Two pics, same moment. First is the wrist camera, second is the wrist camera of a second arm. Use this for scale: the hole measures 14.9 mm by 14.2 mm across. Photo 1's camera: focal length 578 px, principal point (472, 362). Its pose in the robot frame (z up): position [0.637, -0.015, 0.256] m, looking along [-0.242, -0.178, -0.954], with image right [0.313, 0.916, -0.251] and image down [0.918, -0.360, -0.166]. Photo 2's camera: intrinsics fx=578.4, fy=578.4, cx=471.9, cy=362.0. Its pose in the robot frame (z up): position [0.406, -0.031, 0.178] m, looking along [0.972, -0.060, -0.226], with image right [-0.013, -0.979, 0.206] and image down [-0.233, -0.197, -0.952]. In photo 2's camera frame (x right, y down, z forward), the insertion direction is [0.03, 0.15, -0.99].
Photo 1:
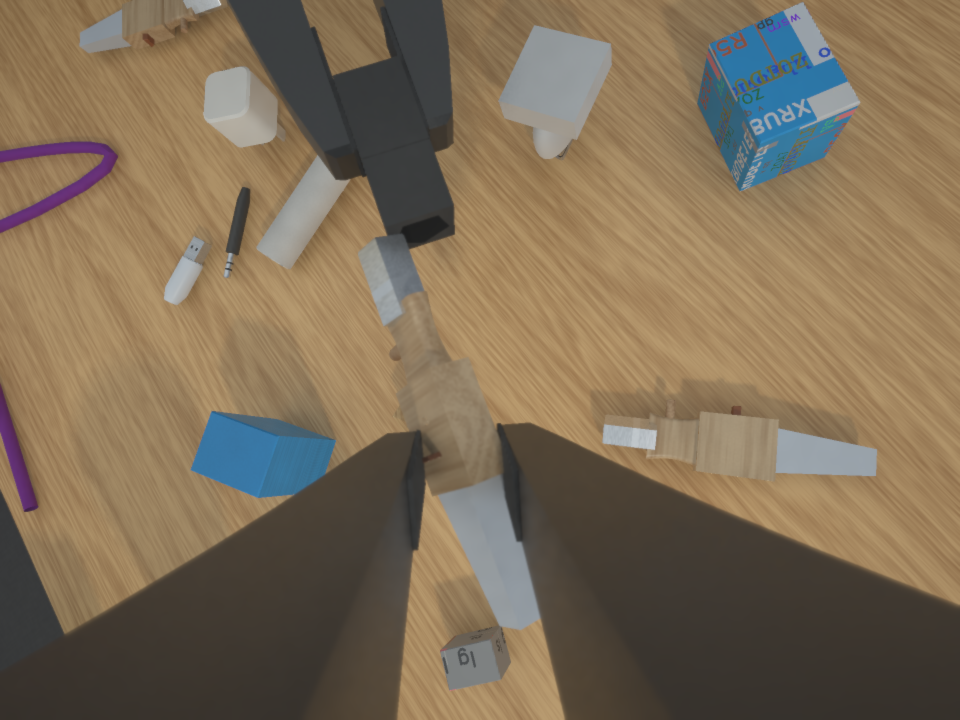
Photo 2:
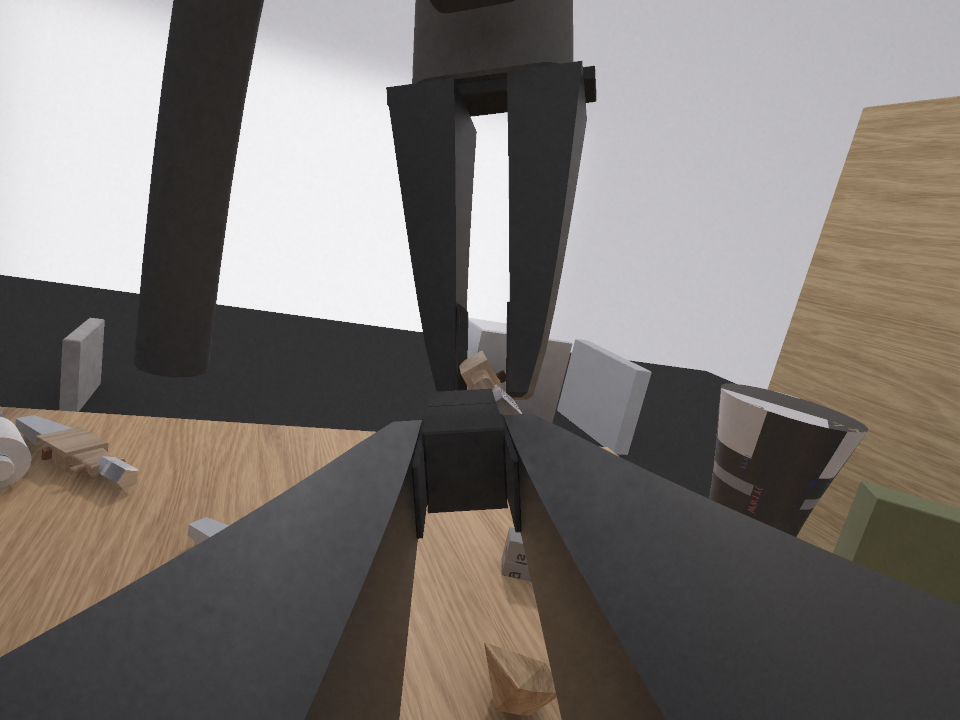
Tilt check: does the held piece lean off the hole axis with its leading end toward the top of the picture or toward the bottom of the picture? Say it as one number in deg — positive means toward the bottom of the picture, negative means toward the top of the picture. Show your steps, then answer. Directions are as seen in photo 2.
Leading end at (500, 418)
50 mm back along its center line: (487, 388)
If it were straight, that would be at (489, 385)
The difference has a component of 2.1 px toward the bottom of the picture
At about 2.6 px/mm, that's 2.1 / 2.6 = 0.8 mm
Its back end leans asin(0.8 / 50) = 1° that way, so its leading end points toward the top of the picture
Final answer: -1
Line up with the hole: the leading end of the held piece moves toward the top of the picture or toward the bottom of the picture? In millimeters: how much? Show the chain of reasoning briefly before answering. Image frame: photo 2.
Leading end at (500, 418), hole at (462, 421)
Gap along the axis ≈ 0.3 mm
Pushed straight in, it lands at (500, 418)
Its miss has a component of 2.2 px toward the top of the picture
Scale that way ≈ 3.34 px/mm
Offset = 2.2 / 3.34 = 0.7 mm
Final answer: 0.7 mm down
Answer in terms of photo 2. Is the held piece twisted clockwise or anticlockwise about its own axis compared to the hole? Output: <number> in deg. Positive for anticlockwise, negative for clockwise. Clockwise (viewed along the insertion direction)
-26
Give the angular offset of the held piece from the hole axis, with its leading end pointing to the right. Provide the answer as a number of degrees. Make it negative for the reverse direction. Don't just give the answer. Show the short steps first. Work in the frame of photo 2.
Leading end at (500, 418)
50 mm back along its center line: (487, 388)
If it were straight, that would be at (489, 385)
The difference has a component of 2.4 px to the left
At about 2.64 px/mm, that's 2.4 / 2.64 = 0.9 mm
Its back end leans asin(0.9 / 50) = 1° that way, so its leading end points to the right
Final answer: 1
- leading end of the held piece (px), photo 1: (382, 245)
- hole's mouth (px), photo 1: (422, 231)
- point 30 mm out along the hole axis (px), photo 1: (460, 338)
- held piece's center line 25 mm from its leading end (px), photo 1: (415, 334)
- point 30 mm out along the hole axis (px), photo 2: (461, 399)
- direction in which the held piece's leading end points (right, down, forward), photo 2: [0.05, 0.13, -0.99]
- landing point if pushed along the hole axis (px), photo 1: (381, 244)
